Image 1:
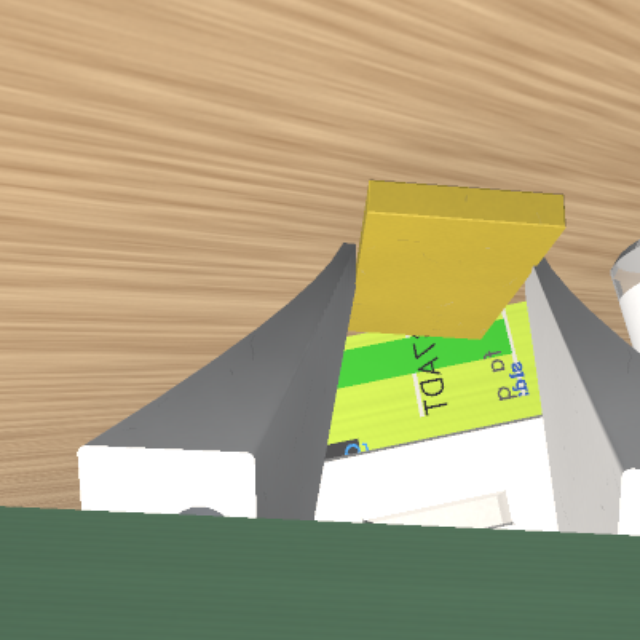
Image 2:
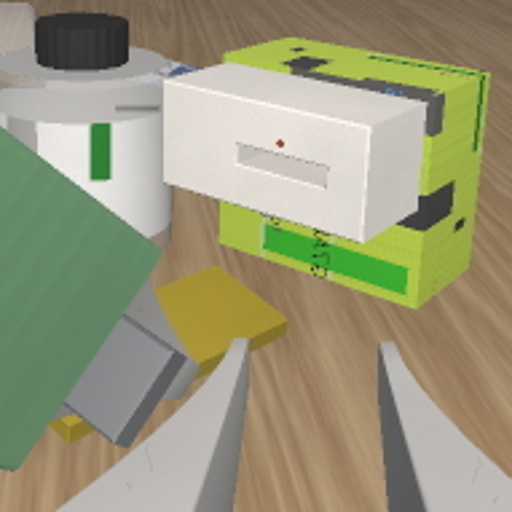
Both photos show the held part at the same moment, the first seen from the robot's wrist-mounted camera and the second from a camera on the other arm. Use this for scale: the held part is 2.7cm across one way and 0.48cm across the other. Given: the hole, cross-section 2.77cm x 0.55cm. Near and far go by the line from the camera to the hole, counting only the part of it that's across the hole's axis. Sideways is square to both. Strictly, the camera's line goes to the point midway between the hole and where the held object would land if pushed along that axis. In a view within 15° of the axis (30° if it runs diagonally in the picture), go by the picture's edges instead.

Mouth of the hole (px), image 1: [438, 520]
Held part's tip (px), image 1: [414, 323]
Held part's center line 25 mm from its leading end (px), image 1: [429, 289]
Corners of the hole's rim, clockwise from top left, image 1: [364, 519], [505, 489], [512, 521], [369, 552]
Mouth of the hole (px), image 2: [279, 165]
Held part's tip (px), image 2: [250, 298]
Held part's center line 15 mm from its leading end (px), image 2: [208, 317]
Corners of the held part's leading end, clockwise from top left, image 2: [217, 264], [289, 319], [285, 334], [214, 279]
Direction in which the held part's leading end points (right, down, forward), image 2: [0.68, -0.19, 0.71]
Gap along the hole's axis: 7.2 mm
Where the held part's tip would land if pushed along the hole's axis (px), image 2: [266, 288]
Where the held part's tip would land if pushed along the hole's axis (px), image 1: [415, 331]

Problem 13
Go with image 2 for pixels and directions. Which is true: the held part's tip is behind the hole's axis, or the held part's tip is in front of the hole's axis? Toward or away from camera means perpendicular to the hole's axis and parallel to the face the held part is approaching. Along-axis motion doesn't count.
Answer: Behind

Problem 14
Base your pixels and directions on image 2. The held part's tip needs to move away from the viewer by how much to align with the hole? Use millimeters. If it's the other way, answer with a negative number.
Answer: -23.1

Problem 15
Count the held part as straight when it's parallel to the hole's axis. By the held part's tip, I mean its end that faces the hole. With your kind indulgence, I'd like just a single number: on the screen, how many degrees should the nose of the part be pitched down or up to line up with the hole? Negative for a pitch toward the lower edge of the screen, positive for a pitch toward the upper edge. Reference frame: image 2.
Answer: +4.7°

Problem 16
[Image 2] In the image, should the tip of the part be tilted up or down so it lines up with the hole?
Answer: up

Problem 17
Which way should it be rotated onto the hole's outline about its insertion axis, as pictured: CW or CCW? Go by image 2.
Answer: CCW

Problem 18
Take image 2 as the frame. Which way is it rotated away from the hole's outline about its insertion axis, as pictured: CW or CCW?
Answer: CW

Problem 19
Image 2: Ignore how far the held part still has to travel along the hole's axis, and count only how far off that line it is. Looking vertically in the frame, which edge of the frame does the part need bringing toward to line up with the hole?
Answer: The top edge

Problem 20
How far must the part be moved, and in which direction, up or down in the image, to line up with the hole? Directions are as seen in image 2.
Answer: 26.9 mm up

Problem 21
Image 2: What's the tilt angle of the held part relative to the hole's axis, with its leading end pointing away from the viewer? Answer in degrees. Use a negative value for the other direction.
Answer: -5.8
